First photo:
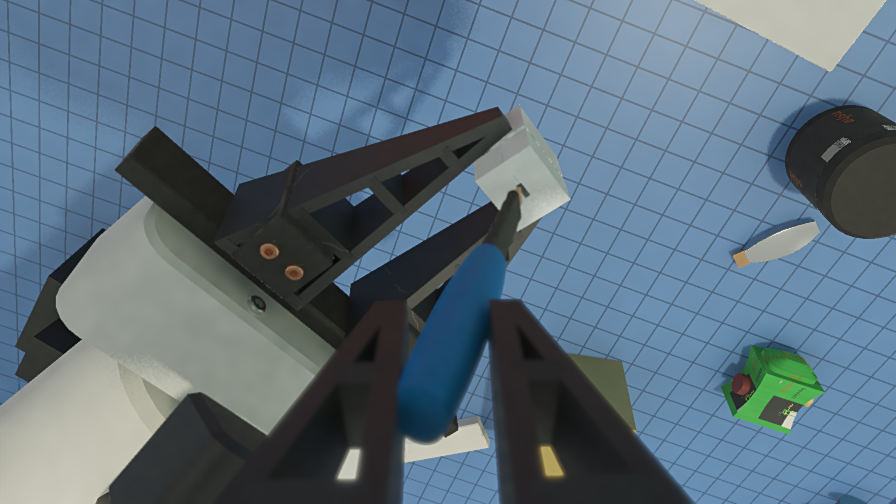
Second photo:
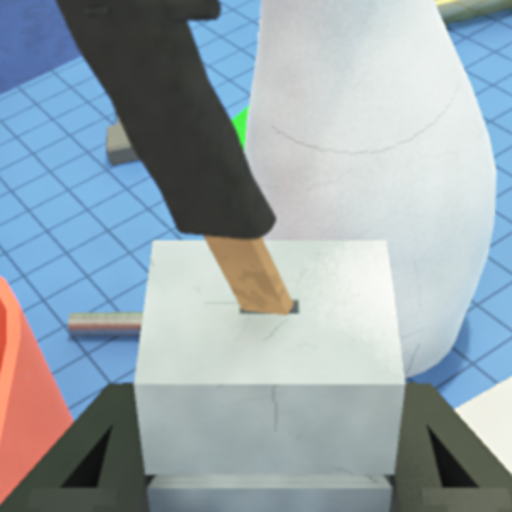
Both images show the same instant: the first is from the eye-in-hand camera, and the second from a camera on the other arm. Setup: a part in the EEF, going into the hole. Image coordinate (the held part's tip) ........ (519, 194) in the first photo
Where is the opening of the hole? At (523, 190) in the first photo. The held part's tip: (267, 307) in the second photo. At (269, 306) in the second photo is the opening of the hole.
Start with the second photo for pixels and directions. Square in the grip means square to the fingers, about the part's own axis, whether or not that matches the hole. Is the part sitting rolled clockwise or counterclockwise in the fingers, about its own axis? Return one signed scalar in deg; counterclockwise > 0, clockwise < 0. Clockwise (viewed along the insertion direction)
+9

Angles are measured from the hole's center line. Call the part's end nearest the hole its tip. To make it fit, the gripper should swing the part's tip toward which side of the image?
Left

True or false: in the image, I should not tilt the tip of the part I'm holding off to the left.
False

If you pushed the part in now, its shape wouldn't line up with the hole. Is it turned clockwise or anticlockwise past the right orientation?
It's turned clockwise past it.

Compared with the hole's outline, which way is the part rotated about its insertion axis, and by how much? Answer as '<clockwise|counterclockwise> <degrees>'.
clockwise 26

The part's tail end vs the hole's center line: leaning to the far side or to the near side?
near side

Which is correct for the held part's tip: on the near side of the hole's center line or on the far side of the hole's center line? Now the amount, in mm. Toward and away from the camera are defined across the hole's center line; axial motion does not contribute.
near side, 1.1 mm

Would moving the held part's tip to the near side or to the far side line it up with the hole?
far side
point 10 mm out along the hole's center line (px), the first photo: (528, 214)
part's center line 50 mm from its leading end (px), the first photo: (476, 290)
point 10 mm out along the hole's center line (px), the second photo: (269, 190)
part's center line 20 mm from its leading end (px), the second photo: (149, 71)
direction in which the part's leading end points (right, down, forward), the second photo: [0.33, 0.66, 0.67]
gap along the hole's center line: 0.9 mm
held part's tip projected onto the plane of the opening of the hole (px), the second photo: (267, 317)
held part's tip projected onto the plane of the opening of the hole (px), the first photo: (519, 192)

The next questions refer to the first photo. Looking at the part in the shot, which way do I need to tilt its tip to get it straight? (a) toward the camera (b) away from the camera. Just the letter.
a

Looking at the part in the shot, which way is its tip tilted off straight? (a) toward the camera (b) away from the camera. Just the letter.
b
